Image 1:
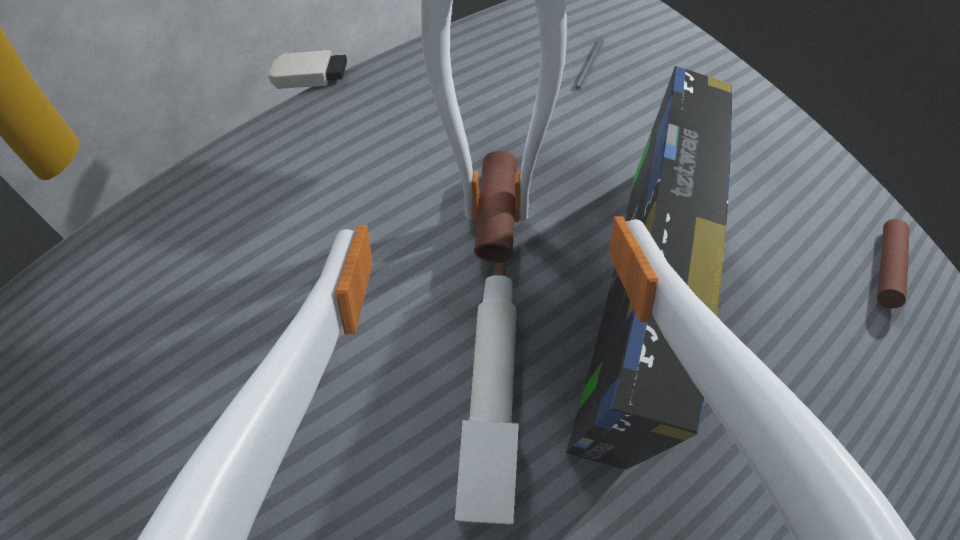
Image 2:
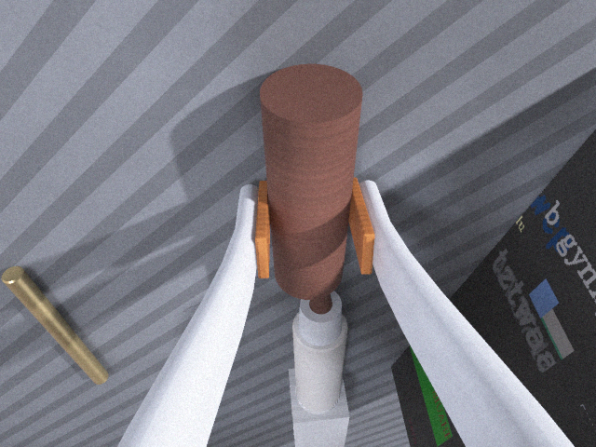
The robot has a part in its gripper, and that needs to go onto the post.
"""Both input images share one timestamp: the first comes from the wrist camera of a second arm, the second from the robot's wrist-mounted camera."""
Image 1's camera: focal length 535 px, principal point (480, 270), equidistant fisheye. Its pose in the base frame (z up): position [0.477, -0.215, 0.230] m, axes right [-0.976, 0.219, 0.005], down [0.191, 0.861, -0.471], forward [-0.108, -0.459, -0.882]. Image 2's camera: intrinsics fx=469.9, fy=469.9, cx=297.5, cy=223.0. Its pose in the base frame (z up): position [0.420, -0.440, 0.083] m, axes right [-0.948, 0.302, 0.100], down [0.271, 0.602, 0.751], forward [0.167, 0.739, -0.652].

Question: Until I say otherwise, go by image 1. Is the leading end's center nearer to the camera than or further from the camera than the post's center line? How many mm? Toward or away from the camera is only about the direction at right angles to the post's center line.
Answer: Further, 1.2 mm

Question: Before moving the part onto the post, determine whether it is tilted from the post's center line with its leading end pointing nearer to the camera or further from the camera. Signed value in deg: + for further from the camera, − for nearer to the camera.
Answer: 0.2
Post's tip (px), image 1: (499, 265)
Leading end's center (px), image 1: (493, 252)
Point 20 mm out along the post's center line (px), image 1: (501, 229)
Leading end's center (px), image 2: (308, 270)
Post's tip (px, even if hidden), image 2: (321, 287)
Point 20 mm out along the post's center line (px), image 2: (322, 243)
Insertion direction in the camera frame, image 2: [0.02, 0.65, 0.76]
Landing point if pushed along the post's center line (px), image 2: (308, 285)
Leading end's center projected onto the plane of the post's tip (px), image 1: (492, 265)
